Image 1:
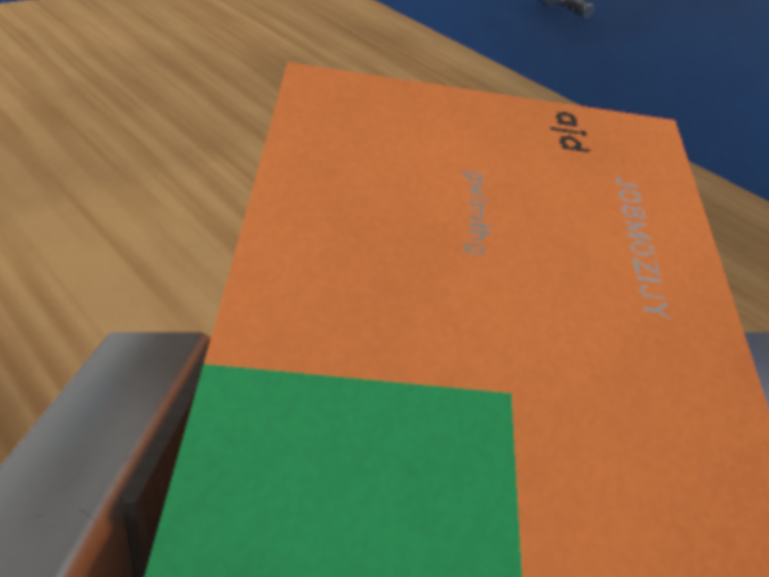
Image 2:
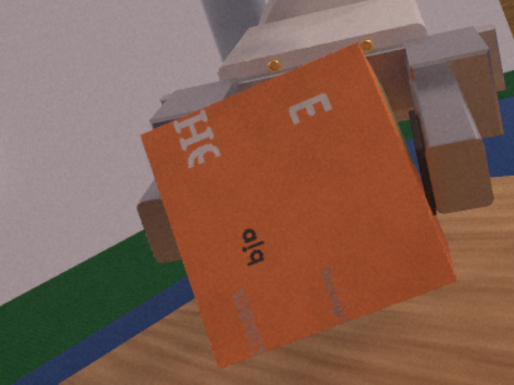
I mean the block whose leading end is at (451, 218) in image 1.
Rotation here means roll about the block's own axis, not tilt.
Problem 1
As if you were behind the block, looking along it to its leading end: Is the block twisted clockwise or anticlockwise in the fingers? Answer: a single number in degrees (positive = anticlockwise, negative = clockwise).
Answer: -11.0
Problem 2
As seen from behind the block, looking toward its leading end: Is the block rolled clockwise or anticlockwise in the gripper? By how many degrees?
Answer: Clockwise, 11.0°
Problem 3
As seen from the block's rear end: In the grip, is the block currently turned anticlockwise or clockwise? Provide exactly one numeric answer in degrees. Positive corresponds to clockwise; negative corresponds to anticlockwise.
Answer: 11.0
